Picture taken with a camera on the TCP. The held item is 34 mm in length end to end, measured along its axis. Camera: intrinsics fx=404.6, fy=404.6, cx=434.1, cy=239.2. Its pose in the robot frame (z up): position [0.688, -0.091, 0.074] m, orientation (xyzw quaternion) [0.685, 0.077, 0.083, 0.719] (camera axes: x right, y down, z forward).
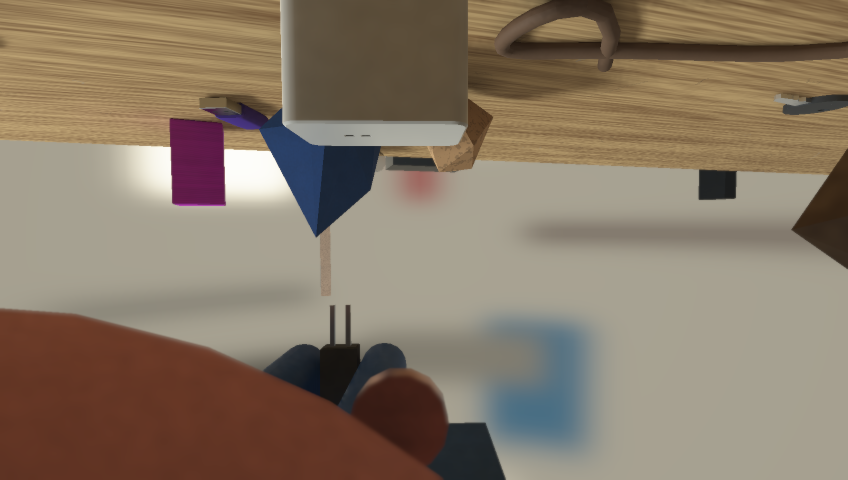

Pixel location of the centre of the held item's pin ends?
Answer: (340, 304)

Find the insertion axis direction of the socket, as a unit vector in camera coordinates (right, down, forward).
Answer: [0.00, -1.00, -0.05]

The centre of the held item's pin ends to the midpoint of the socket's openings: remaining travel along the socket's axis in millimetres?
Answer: 36.9 mm

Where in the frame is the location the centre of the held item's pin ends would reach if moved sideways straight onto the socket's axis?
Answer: (359, 307)

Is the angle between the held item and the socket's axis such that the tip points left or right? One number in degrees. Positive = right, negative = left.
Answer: 0

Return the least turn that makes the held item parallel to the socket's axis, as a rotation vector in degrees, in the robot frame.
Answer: [6, 1, 0]

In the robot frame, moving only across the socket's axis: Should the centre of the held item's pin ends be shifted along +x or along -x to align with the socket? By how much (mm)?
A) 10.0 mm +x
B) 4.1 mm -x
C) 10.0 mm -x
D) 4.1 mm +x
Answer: D

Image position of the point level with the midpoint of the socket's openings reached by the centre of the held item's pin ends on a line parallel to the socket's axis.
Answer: (337, 139)

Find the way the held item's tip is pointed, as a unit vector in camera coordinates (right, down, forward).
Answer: [-0.02, -1.00, 0.06]

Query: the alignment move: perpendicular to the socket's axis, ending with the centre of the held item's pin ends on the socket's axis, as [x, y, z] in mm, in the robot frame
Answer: [4.1, 4.3, 0.0]

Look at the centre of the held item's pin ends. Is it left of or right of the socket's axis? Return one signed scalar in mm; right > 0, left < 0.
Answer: -4.2

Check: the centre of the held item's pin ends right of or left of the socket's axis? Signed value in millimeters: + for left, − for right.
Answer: 4.2

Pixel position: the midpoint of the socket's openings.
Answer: (357, 136)

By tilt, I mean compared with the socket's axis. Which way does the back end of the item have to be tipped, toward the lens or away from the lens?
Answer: Away from the lens

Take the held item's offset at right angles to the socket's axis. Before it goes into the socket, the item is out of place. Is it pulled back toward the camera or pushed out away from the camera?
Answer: Pushed out

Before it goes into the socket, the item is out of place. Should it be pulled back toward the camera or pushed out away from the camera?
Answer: Pulled back

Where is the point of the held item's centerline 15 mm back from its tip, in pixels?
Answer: (340, 372)

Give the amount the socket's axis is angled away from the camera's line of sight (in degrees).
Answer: 79
